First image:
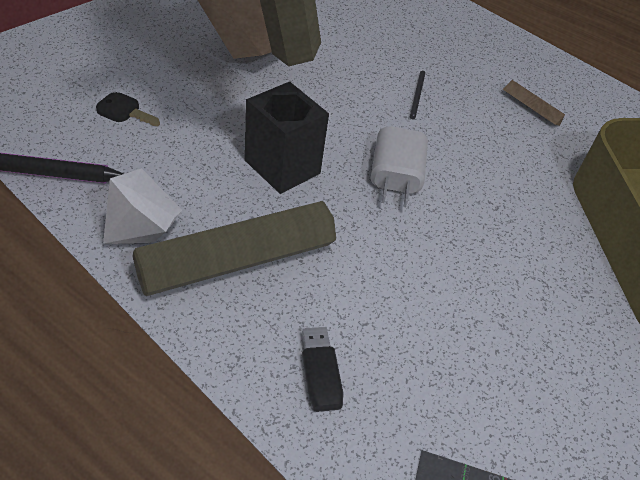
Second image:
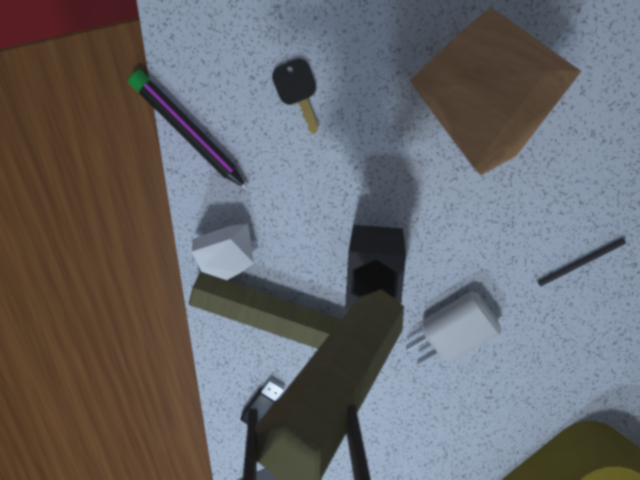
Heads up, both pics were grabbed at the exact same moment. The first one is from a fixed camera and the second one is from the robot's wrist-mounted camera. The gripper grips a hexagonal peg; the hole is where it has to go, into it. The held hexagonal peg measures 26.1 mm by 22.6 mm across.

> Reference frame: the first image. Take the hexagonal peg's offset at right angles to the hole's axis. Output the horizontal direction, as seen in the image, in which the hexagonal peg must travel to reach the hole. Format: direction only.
left
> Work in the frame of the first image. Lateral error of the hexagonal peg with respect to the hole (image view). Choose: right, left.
Right
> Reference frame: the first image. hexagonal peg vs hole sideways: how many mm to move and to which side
2.4 mm, left
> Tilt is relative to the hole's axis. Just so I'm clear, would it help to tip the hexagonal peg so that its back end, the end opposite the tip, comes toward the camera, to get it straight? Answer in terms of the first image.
No
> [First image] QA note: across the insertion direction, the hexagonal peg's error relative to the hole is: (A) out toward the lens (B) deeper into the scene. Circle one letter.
B
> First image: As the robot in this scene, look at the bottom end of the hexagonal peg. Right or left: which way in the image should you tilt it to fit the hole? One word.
left
